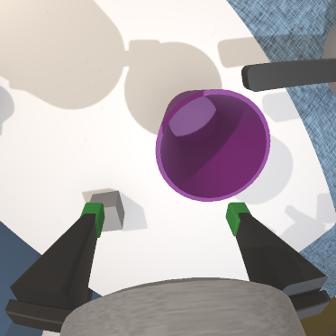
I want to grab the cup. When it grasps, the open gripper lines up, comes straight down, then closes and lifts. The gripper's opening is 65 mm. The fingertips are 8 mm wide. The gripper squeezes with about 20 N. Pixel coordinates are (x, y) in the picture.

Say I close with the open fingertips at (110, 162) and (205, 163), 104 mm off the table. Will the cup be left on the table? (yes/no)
yes
